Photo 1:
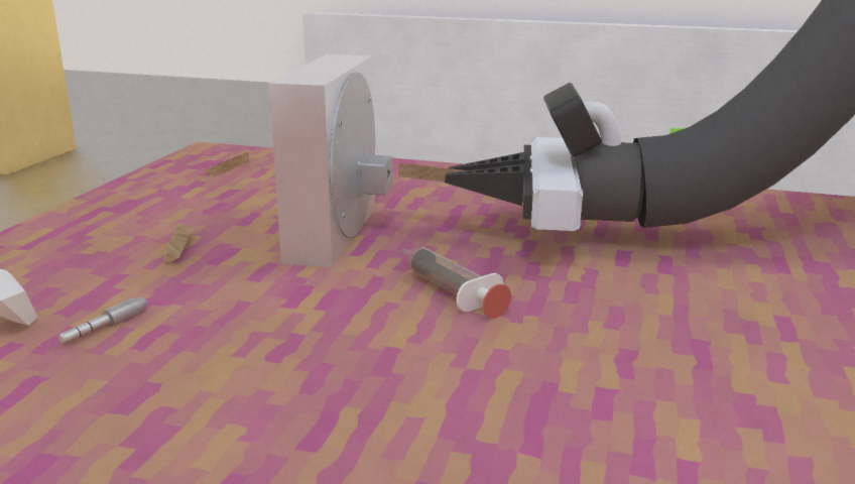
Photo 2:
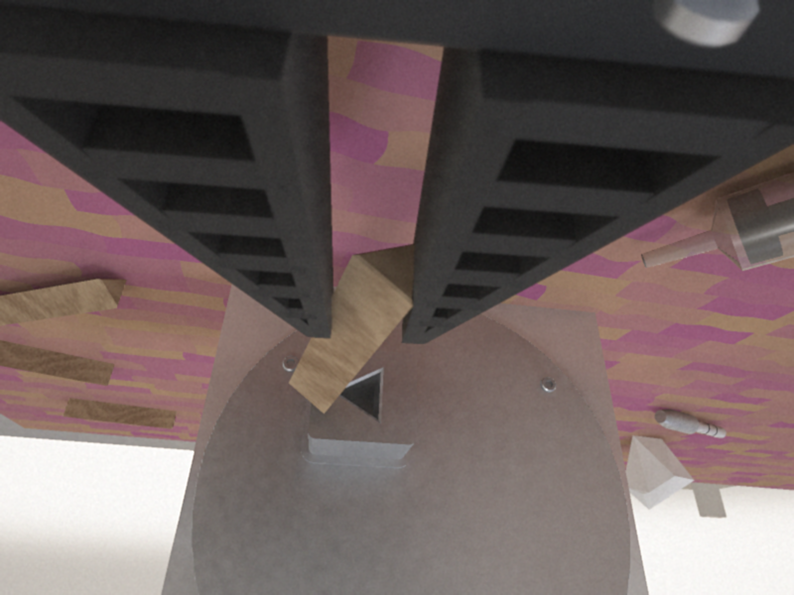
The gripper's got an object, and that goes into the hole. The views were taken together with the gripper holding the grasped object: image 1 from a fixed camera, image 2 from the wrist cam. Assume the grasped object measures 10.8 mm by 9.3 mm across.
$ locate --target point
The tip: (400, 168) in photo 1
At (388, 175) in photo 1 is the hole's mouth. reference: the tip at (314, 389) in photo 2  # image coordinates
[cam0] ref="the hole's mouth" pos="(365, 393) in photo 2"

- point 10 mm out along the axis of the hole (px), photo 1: (401, 176)
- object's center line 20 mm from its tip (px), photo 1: (424, 171)
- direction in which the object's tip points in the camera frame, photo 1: [-0.93, -0.15, 0.34]
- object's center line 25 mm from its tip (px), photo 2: (340, 350)
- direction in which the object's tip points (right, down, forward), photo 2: [-0.34, 0.46, 0.82]
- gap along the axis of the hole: 6.1 mm
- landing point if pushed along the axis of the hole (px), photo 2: (314, 397)
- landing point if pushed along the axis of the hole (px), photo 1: (392, 168)
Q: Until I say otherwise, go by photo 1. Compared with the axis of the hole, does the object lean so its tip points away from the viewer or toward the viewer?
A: away
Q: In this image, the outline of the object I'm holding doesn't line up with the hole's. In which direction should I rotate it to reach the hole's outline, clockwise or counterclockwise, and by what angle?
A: Counterclockwise, 4°.
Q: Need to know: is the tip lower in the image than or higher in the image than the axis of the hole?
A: higher
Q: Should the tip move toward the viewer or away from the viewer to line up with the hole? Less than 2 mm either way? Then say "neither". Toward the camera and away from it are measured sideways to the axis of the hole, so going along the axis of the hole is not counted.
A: toward
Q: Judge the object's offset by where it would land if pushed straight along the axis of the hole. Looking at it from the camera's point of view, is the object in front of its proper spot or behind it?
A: behind
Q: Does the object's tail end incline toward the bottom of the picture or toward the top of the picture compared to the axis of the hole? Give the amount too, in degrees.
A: down, 3 deg
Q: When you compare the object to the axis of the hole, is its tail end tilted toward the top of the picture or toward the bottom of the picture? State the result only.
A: down
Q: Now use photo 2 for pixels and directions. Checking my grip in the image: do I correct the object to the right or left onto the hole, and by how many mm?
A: Right, 12.3 mm
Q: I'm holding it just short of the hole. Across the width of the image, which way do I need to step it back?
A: To the right.
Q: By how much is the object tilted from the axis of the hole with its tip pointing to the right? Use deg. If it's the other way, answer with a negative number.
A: -11
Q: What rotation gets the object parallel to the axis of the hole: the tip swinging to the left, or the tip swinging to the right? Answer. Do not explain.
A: right
